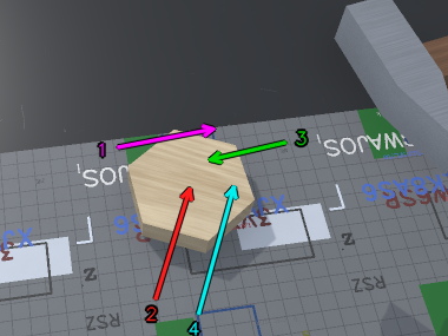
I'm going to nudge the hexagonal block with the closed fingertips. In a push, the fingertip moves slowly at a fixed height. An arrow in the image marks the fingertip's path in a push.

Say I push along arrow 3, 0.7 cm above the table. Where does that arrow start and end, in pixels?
From (284, 142) to (210, 159)

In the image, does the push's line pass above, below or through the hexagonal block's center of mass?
Above it

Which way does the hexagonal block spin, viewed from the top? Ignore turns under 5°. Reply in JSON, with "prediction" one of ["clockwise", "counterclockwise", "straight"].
{"prediction": "counterclockwise"}
